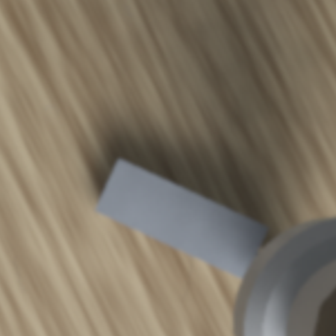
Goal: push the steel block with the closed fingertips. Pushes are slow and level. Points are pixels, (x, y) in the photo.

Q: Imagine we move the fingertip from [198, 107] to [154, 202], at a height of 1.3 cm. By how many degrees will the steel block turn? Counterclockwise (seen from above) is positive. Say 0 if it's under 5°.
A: 21
